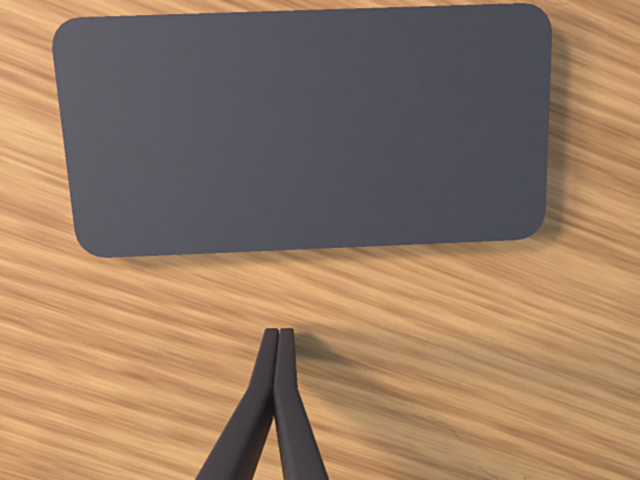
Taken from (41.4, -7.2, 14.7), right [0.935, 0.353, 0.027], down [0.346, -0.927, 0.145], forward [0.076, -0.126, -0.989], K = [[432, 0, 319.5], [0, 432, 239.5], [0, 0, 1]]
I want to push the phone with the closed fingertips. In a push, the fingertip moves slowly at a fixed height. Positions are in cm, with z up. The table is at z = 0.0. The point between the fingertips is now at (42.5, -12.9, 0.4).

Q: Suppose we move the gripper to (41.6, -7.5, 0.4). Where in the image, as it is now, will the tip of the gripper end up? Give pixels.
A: (309, 186)

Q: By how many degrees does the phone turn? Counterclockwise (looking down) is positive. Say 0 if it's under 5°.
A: 0

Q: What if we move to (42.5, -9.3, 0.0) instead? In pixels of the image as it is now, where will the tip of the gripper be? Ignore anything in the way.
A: (316, 245)

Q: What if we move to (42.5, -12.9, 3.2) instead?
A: (273, 382)
